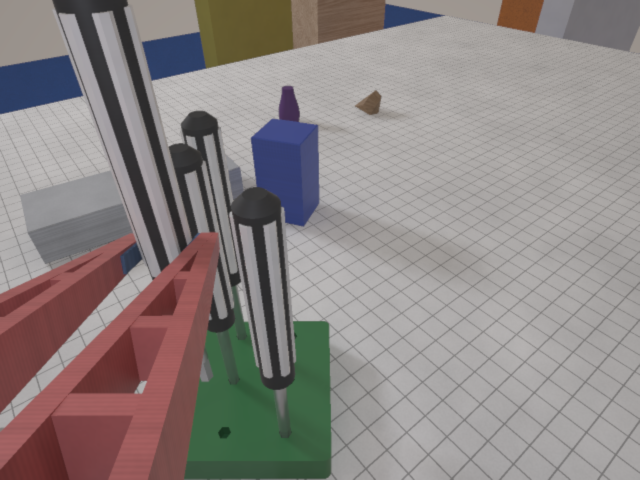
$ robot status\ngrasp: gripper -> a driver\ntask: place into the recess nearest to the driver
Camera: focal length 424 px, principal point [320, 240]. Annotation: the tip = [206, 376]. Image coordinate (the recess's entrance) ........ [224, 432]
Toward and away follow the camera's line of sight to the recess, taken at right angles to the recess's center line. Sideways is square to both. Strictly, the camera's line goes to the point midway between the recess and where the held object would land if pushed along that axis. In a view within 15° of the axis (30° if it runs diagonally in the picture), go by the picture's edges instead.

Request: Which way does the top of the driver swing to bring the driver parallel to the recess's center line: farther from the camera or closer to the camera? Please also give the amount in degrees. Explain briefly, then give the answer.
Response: If it were straight, the driver would be seen about 36° from end-on
It's seen about 36° from end-on
Its top leans 36 - 36 = 0°
Answer: 0 deg
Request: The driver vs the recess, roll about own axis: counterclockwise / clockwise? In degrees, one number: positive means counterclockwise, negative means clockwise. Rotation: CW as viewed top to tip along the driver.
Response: 0
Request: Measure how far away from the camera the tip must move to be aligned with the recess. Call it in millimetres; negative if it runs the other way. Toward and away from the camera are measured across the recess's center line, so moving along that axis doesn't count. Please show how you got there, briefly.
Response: Tip at [206, 376], recess at [224, 432]
Gap along the axis ≈ 36.8 mm
Pushed straight in, it lands at [224, 432]
Its miss has a component of 0.4 px farther from the camera
Scale that way ≈ 2.42 px/mm
Offset = 0.4 / 2.42 = 0.2 mm
Answer: -0.2
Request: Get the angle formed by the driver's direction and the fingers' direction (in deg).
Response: 71
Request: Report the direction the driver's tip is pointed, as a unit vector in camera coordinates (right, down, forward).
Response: [0.01, 0.78, 0.63]
